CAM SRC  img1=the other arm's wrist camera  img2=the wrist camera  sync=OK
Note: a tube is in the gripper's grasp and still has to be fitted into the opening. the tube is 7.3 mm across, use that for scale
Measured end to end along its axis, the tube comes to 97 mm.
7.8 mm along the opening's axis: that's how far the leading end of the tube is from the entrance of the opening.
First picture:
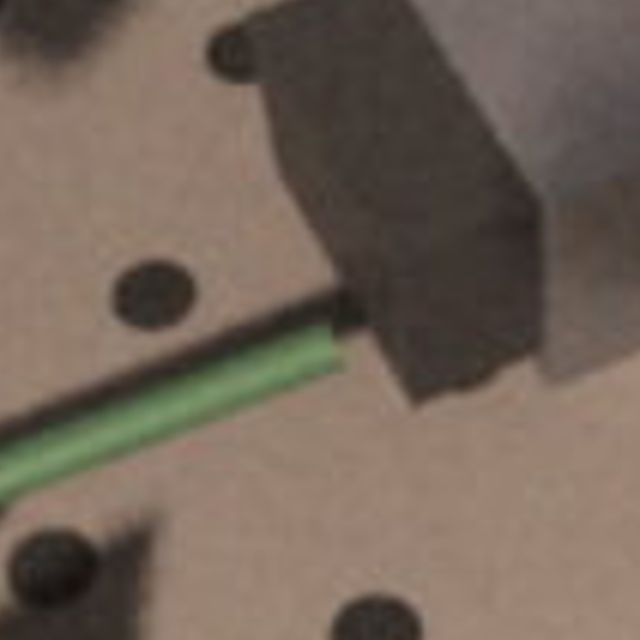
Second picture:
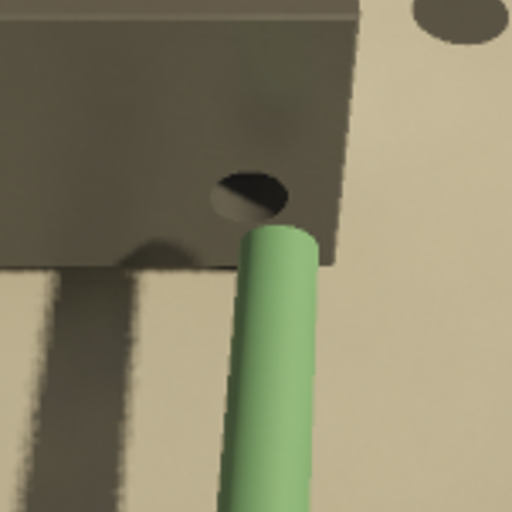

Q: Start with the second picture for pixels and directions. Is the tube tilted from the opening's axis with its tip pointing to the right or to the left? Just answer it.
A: Right

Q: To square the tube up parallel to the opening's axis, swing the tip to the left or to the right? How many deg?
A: Left, 5 deg

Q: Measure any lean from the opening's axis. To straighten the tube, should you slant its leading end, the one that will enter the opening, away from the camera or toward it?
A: away

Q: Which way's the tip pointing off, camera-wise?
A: Toward the camera.

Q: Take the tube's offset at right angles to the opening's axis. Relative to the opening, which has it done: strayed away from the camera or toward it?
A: toward

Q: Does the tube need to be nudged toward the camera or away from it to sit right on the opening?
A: Away from it
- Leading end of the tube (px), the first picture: [335, 344]
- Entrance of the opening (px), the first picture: [378, 318]
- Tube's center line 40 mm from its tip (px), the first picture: [68, 449]
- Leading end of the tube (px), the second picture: [278, 248]
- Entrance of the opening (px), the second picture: [249, 197]
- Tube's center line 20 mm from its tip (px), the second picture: [266, 459]
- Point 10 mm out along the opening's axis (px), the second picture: [251, 282]
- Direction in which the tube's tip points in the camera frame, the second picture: [0.08, -0.72, 0.69]
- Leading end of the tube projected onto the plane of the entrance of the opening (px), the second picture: [275, 182]
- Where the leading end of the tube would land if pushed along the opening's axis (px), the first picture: [385, 322]
